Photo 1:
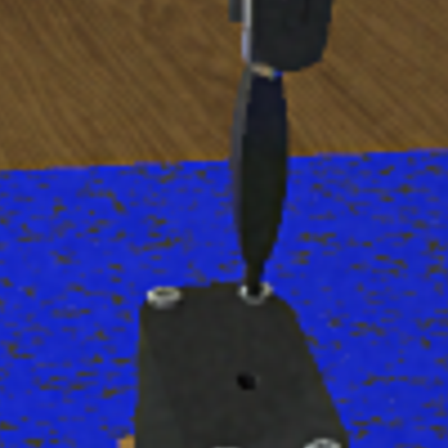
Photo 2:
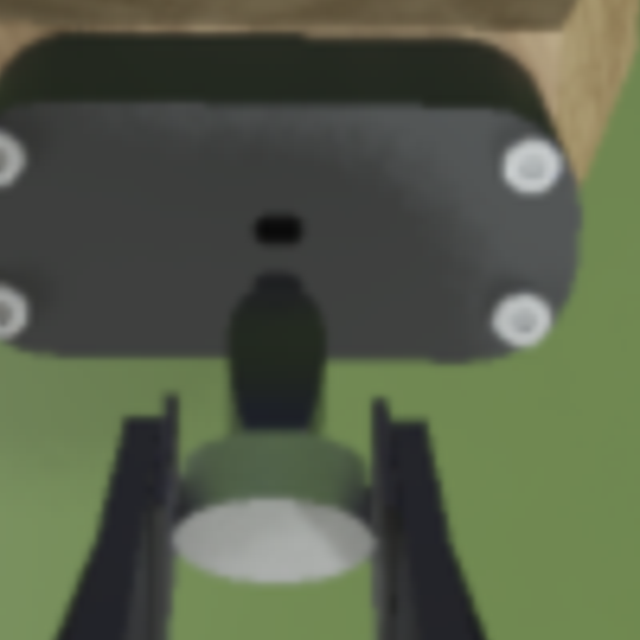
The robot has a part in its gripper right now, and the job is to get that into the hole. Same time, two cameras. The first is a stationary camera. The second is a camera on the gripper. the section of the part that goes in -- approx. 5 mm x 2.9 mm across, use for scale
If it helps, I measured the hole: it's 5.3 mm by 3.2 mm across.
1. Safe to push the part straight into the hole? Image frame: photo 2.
Yes. It's lined up and straight, so slide it straight in.

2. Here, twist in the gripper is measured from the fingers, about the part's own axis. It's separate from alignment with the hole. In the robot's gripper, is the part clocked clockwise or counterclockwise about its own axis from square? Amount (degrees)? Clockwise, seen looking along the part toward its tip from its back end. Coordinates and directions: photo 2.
Can't tell exactly from this view: probably between 28° clockwise and 4° counterclockwise. A closer look or another angle would help.
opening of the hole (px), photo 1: [247, 381]
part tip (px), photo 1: [252, 291]
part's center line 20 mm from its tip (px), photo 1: [257, 185]
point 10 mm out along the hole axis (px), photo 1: [250, 330]
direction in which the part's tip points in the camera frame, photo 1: [-0.10, 0.86, 0.50]
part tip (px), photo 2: [277, 286]
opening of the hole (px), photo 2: [278, 229]
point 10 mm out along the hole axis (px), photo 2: [278, 260]
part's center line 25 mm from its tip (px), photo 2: [276, 383]
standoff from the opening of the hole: 17.6 mm
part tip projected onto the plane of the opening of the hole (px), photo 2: [278, 229]
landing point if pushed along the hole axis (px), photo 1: [247, 381]
